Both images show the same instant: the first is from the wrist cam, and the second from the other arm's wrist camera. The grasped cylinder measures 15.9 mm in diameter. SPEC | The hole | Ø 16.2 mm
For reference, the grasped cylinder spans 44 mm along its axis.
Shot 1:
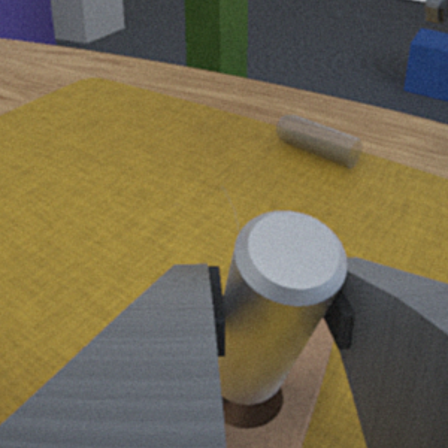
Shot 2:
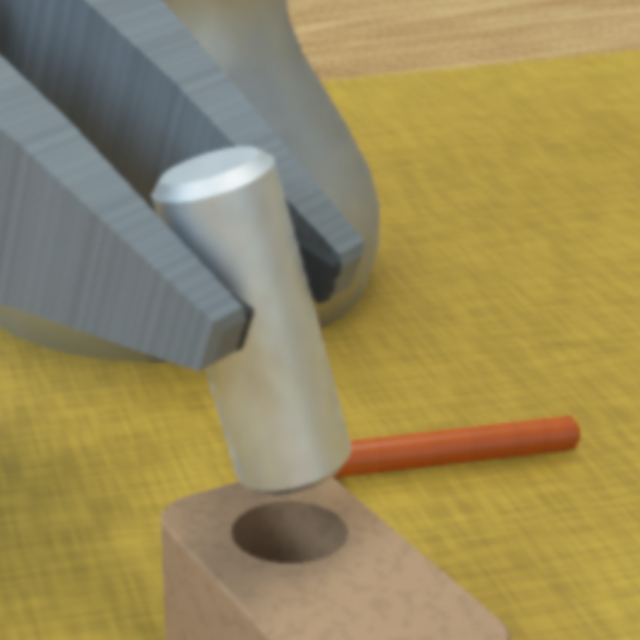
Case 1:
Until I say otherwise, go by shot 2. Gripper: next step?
Swing the grasped cylinder's upper end 14.9 deg to the right and 4.1 deg toward the viewer, pivoting on its tip. Shift the grasped cylinder 1.0 mm to the left. Then push it straight in.
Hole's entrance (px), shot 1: x=246, y=397
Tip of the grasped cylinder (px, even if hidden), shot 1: x=244, y=370
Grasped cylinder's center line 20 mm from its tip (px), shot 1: x=262, y=327
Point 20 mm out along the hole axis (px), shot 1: x=251, y=340
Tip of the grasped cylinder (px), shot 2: x=297, y=471
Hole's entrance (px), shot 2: x=289, y=531
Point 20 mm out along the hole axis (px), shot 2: x=290, y=403
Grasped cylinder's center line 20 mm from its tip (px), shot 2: x=258, y=337
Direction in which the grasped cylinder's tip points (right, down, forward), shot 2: [0.28, 0.86, 0.41]
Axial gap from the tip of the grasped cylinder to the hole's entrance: 9.4 mm
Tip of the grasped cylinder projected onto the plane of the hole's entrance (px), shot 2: x=296, y=530
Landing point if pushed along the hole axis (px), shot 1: x=242, y=395
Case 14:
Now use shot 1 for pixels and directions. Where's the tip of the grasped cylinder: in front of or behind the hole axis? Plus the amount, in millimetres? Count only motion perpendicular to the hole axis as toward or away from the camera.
0.5 mm behind
